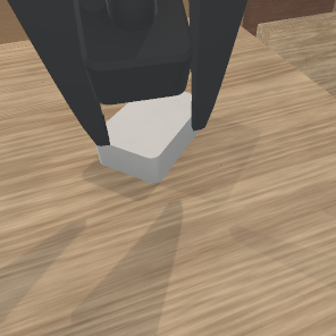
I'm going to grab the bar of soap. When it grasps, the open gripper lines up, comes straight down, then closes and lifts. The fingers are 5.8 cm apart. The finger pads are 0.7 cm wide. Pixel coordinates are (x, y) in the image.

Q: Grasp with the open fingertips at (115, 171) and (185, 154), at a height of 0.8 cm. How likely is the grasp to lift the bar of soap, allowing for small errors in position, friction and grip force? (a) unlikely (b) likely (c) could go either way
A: a
